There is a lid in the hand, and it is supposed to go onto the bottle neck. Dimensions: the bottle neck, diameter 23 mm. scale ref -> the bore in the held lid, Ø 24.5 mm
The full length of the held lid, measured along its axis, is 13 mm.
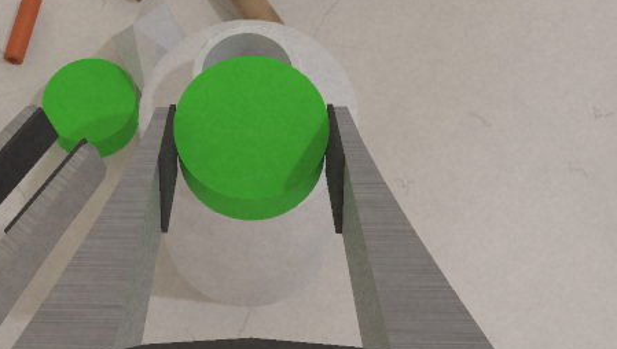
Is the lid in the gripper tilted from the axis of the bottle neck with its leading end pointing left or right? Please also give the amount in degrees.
0 degrees
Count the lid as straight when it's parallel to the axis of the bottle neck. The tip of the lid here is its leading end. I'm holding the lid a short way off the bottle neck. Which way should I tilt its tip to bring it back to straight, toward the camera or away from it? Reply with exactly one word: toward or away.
toward
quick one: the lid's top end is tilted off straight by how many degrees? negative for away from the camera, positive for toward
+2°
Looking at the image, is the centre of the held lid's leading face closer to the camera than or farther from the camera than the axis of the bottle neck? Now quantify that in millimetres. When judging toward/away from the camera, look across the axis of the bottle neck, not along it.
21 mm closer
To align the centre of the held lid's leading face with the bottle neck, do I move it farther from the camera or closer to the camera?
Farther
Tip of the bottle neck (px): [247, 72]
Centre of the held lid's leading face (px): [251, 150]
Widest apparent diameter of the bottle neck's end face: 106 px
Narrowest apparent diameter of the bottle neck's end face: 93 px
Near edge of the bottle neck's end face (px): [247, 119]
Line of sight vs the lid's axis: 21 degrees
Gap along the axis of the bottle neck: 6 mm
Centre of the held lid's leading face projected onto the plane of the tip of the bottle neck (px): [251, 163]
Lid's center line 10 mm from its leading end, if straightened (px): [251, 129]
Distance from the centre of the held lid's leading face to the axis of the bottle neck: 21 mm
